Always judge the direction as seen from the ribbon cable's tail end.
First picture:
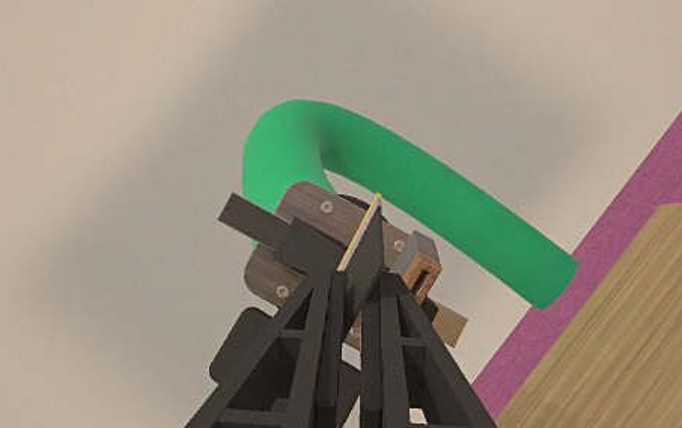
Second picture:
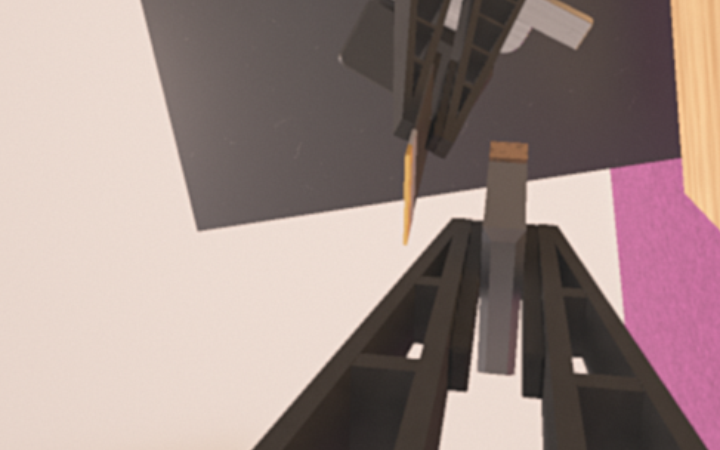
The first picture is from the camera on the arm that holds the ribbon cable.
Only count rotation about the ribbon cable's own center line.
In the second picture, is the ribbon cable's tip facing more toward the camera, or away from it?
toward
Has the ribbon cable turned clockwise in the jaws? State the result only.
yes
